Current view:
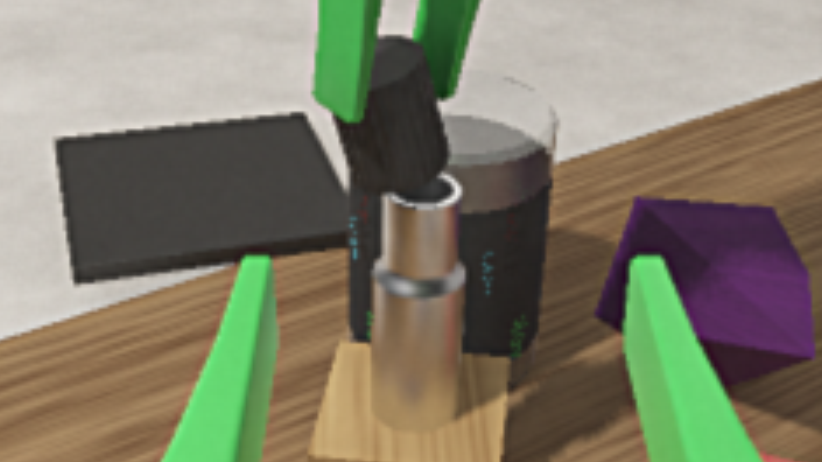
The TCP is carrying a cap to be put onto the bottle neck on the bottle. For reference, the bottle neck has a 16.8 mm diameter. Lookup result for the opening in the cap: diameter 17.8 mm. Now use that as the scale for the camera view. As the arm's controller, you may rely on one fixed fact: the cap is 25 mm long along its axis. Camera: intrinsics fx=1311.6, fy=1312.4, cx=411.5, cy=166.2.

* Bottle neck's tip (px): (422, 188)
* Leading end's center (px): (400, 164)
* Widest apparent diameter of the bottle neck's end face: 78 px
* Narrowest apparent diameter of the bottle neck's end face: 39 px
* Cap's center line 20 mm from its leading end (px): (377, 83)
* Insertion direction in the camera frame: [-0.03, 0.87, 0.48]
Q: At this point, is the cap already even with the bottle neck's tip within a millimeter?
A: No
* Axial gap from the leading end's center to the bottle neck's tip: 8 mm
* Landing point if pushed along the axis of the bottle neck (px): (399, 198)
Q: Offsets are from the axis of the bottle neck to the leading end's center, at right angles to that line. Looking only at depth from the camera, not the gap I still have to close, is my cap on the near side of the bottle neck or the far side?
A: It's on the near side.
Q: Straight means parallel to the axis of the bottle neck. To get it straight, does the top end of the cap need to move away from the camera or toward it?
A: Away
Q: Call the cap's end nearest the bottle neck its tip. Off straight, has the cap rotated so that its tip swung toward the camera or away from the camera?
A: Away from the camera
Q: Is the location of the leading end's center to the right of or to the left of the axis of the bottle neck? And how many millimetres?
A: Left, 5 mm
